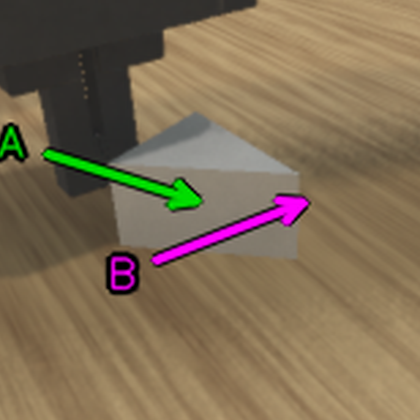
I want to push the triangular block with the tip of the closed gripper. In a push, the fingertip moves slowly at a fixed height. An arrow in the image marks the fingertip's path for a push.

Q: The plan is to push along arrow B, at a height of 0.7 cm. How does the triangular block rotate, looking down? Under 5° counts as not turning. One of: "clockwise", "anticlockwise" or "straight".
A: anticlockwise
